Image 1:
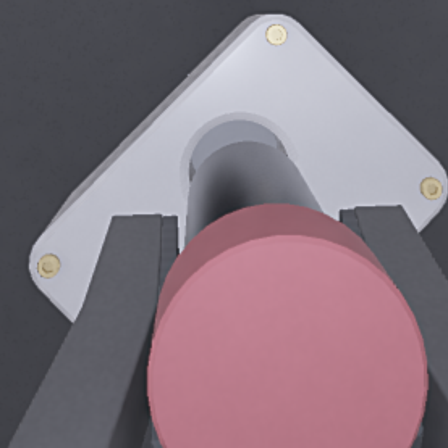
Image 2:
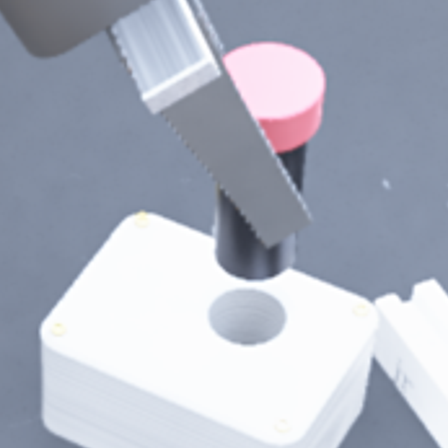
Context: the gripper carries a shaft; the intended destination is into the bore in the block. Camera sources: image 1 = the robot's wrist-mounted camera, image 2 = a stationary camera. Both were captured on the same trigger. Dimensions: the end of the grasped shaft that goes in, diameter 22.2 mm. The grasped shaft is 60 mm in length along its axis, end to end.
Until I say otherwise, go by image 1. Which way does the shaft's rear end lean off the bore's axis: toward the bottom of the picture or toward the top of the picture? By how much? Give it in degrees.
1° down

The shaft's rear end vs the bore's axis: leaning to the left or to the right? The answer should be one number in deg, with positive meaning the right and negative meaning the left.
0

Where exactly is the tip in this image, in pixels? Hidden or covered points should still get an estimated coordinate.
(247, 202)

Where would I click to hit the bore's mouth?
(240, 173)

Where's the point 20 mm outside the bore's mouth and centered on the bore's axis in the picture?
(246, 197)

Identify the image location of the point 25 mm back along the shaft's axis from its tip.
(259, 250)

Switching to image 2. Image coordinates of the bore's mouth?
(247, 311)

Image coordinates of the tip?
(254, 252)

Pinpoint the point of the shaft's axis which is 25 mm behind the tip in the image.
(259, 184)

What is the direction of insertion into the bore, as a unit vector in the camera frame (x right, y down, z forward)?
[0.04, 0.57, 0.82]

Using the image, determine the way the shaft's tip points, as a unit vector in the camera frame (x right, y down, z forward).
[0.06, 0.57, 0.82]

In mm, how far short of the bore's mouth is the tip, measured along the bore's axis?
23 mm

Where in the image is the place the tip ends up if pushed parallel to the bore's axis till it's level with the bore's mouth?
(247, 311)

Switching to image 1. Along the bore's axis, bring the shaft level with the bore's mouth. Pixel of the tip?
(240, 173)

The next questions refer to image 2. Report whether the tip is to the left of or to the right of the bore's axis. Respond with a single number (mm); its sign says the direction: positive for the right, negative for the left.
0
